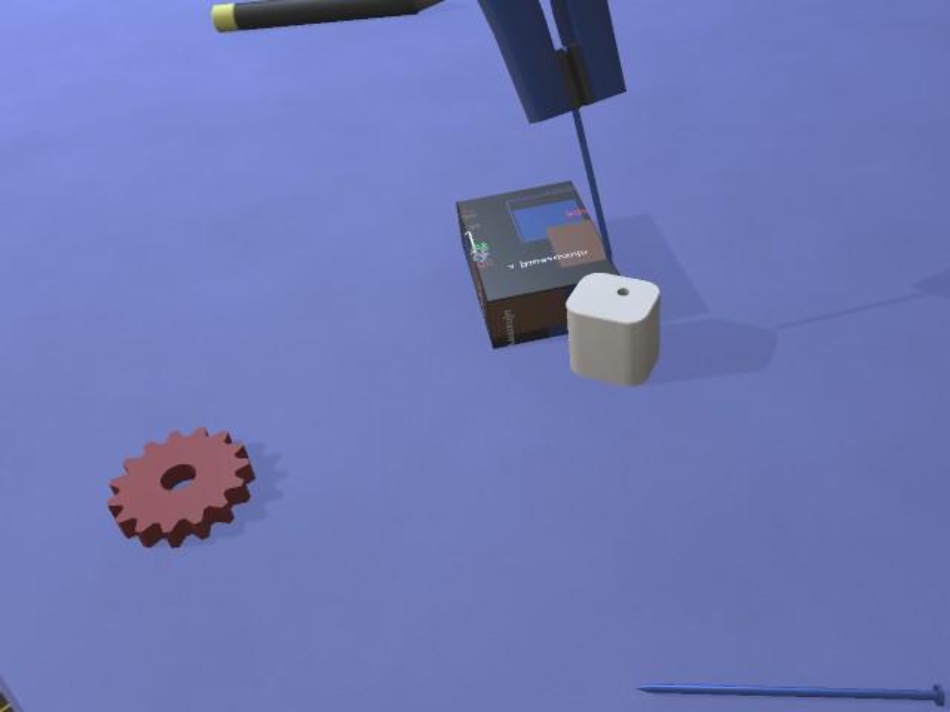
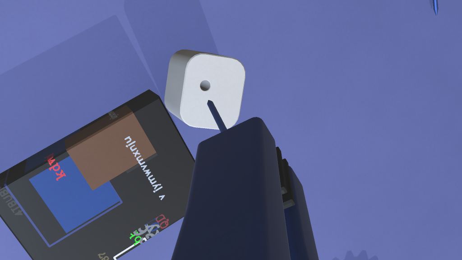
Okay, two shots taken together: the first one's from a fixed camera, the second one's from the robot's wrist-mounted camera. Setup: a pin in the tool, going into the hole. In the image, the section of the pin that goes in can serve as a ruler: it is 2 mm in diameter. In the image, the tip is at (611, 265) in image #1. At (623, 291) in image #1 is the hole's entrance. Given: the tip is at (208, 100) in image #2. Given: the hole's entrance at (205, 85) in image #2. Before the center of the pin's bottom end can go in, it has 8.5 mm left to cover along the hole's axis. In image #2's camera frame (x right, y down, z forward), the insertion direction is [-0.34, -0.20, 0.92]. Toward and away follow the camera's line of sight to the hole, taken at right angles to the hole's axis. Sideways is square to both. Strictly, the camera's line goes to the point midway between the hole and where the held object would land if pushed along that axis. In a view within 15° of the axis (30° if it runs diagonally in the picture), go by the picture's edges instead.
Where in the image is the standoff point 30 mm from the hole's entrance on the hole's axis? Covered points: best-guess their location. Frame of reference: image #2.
(235, 97)
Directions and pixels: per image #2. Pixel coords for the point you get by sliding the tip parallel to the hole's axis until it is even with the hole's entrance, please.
(201, 96)
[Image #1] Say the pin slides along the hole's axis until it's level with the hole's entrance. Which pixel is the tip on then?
(611, 287)
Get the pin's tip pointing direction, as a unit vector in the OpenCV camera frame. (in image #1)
[0.27, 0.83, 0.49]
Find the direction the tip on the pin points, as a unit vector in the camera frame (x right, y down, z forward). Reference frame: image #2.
[-0.22, -0.40, 0.89]
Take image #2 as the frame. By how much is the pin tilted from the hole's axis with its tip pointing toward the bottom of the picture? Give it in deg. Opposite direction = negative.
-14
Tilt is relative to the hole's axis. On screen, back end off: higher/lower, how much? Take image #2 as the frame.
Lower, 14°
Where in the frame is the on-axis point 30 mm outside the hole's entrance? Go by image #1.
(622, 207)
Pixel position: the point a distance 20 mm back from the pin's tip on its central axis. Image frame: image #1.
(597, 204)
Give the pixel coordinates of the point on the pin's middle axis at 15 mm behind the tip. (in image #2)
(217, 117)
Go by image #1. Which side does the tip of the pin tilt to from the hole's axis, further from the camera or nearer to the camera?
Nearer
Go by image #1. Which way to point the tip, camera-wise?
Away from the camera.
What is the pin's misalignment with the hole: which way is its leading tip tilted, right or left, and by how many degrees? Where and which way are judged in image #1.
Right, 10 degrees
